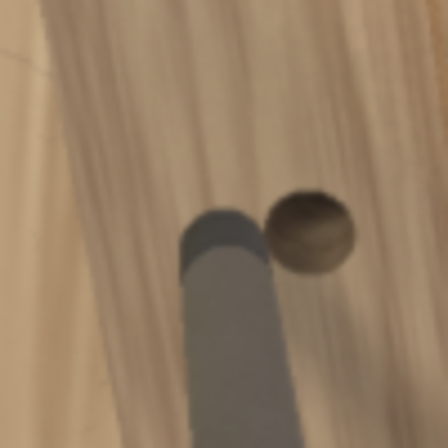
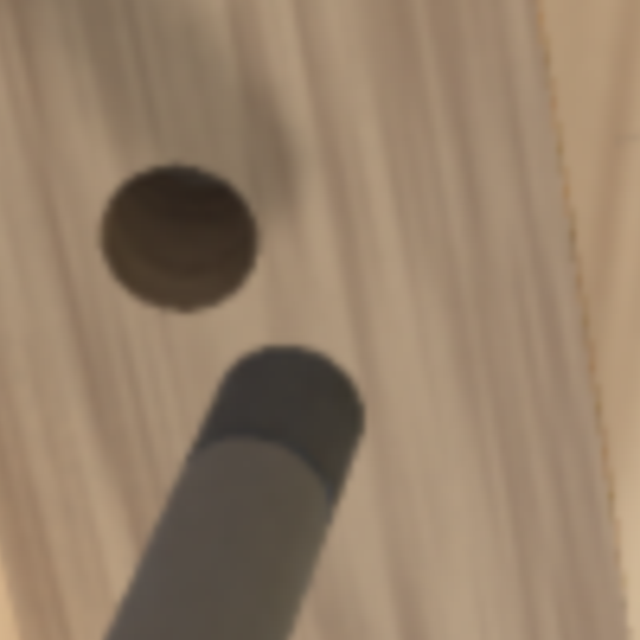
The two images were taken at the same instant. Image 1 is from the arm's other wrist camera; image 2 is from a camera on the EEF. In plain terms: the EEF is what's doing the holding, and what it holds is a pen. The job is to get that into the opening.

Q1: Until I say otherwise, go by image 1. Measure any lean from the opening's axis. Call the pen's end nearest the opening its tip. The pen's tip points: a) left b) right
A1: a

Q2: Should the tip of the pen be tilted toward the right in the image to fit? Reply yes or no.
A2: yes

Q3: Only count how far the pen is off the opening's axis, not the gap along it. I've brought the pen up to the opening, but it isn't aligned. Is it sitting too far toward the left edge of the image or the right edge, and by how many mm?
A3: The left edge, 8.6 mm

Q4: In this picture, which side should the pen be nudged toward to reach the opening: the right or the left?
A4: It should be nudged toward the right.

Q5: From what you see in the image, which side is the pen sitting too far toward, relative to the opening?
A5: The left

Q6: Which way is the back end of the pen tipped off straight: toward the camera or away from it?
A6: The back end is tipped toward the camera.

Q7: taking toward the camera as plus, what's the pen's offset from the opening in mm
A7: +2.8 mm
